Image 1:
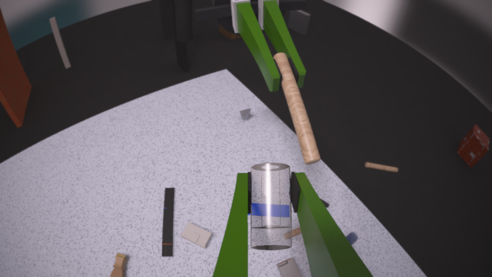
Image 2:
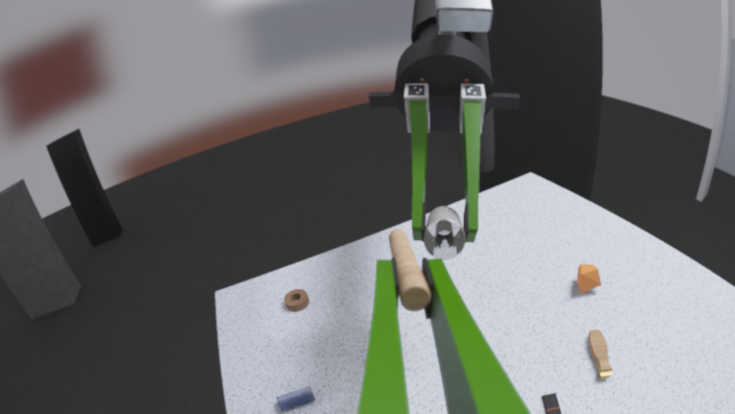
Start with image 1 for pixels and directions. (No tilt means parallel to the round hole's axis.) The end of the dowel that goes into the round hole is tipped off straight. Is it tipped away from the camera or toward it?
away
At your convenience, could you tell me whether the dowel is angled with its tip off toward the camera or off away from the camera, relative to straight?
Away
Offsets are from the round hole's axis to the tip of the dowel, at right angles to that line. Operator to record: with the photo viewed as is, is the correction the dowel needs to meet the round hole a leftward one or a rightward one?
Leftward
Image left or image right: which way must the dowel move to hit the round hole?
Image left
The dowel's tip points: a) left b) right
b
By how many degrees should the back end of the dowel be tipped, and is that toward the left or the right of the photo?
11°, toward the right.
